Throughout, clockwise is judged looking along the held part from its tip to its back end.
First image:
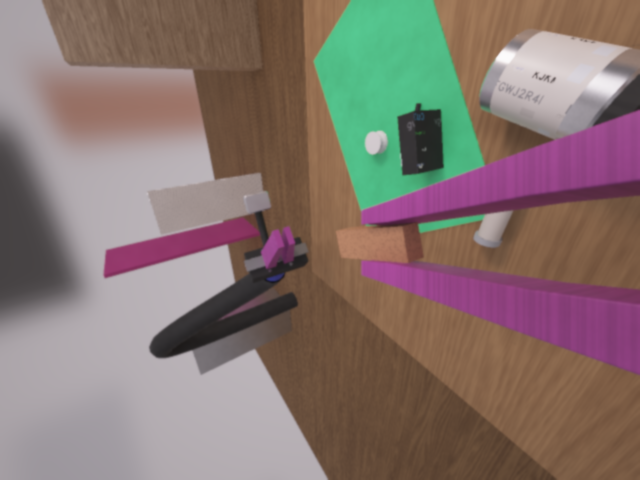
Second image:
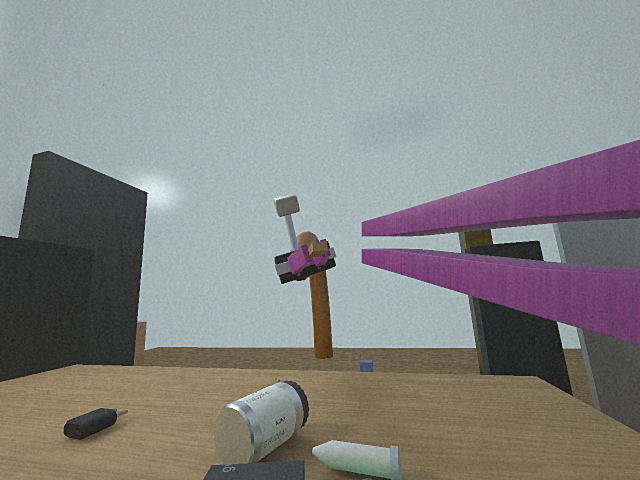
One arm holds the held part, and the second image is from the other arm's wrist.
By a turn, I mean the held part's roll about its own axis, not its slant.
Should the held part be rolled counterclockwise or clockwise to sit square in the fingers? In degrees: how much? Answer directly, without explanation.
Counterclockwise, 13°
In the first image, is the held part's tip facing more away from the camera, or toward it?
Away
